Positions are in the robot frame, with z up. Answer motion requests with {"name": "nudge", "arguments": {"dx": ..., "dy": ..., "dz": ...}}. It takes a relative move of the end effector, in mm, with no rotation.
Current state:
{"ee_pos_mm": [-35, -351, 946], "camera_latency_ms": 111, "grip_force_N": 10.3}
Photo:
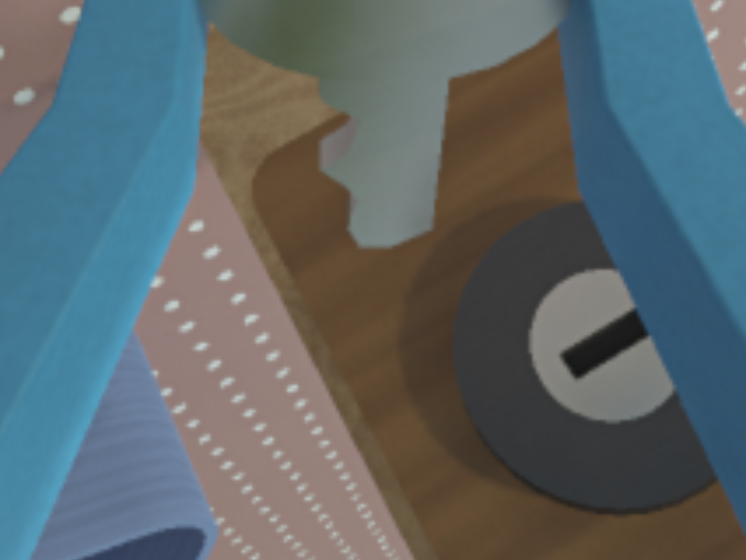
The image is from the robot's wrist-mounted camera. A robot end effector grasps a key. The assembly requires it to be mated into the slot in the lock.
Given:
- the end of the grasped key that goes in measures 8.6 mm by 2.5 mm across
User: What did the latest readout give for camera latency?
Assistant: 111 ms
